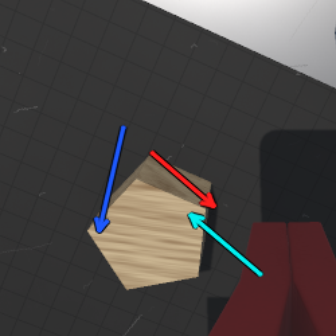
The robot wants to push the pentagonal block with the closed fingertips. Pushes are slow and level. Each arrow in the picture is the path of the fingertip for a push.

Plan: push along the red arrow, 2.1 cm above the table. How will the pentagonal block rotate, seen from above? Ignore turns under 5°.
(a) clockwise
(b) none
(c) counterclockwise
a
